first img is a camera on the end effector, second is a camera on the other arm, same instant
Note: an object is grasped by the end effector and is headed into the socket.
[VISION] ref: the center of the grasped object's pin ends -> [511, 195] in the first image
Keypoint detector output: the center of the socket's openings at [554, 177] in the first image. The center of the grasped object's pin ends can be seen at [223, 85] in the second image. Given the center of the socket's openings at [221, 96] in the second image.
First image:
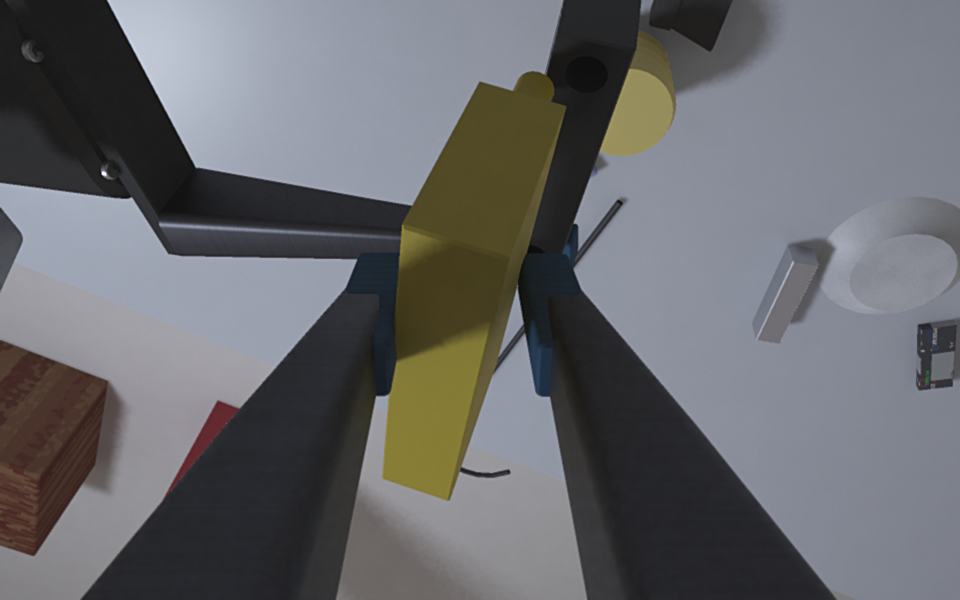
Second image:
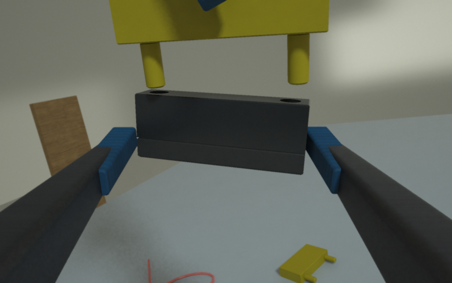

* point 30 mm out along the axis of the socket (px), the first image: [532, 299]
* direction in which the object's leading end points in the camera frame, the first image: [0.28, -0.71, 0.65]
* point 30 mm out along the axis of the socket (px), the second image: [224, 5]
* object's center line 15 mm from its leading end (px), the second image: [220, 37]
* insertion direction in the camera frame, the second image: [-0.03, 0.96, 0.28]
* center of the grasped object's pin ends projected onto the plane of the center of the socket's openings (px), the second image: [223, 99]
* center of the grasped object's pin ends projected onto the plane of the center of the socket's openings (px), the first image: [515, 177]
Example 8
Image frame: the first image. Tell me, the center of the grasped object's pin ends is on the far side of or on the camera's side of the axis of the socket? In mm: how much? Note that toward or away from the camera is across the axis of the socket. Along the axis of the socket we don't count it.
2 mm to the far side
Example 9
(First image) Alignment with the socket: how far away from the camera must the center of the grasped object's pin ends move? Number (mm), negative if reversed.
-2
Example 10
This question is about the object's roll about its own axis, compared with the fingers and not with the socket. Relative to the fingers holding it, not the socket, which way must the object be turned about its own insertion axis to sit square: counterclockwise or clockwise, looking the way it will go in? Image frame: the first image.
Counterclockwise
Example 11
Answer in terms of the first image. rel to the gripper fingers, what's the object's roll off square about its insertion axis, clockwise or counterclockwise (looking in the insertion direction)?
clockwise
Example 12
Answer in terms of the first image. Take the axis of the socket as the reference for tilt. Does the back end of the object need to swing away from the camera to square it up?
Yes
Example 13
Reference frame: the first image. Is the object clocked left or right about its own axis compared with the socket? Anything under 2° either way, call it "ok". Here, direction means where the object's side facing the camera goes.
ok
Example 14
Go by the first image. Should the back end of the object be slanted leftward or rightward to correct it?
It should be slanted rightward.
